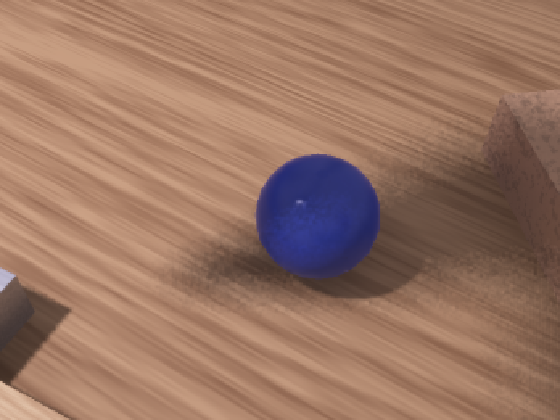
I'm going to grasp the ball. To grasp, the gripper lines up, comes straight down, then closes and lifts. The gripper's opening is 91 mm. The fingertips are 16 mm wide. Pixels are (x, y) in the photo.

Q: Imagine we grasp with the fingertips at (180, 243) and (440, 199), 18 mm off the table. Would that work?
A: Yes.
